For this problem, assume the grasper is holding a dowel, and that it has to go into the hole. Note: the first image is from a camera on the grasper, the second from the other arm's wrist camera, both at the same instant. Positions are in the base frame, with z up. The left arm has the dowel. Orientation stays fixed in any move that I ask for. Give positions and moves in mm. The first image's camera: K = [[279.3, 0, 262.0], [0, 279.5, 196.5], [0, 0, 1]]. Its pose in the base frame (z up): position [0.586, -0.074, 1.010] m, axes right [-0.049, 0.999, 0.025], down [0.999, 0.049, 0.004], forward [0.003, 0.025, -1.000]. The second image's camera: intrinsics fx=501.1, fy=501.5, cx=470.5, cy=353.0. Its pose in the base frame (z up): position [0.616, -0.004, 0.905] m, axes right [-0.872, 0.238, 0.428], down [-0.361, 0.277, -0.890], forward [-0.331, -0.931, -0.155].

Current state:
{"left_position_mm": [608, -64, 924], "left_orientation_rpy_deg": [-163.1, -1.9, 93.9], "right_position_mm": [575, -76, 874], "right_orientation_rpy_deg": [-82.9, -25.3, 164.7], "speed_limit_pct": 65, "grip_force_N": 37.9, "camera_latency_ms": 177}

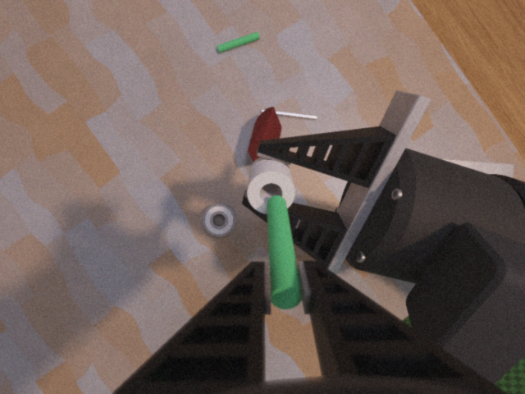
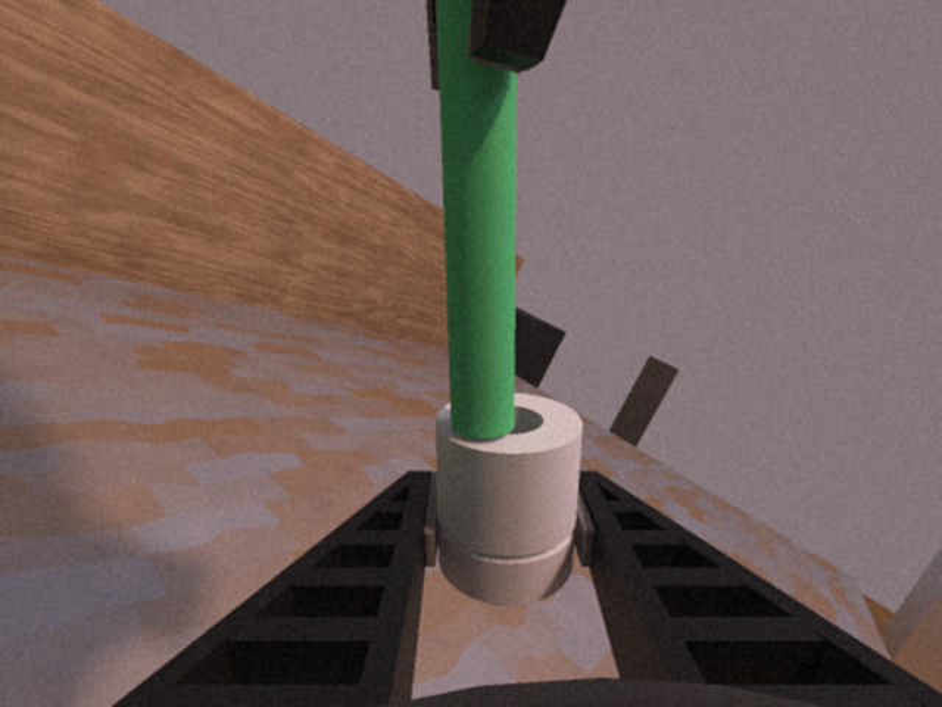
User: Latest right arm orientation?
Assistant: [-82.9, -25.3, 164.7]
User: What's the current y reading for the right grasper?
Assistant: -76
